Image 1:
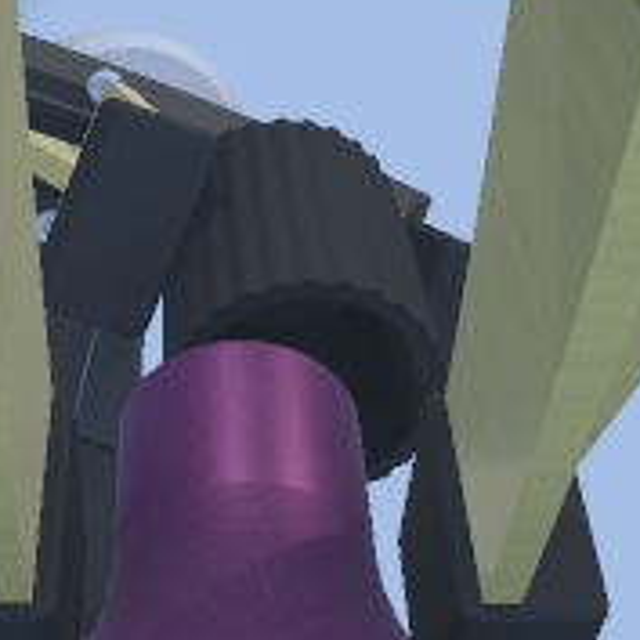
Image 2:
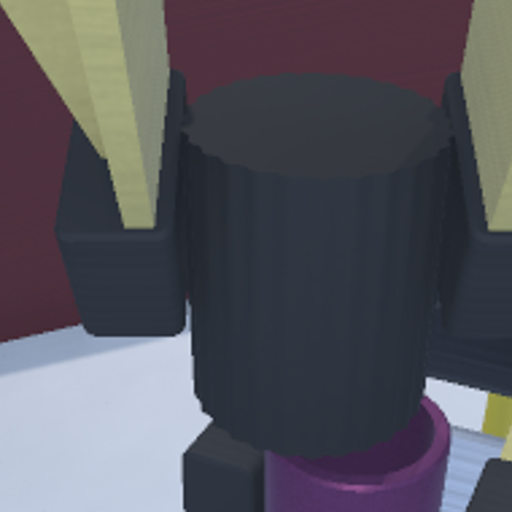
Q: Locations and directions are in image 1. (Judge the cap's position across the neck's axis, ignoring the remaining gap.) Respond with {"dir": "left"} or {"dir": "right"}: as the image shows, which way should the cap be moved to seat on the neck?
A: {"dir": "left"}

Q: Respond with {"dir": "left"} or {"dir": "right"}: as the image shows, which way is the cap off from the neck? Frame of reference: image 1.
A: {"dir": "right"}

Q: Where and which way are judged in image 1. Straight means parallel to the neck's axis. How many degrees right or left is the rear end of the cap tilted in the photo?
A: 2° left.

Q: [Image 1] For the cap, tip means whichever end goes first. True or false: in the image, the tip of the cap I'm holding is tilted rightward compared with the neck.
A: True

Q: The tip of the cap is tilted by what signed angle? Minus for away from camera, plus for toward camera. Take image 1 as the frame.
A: +2°
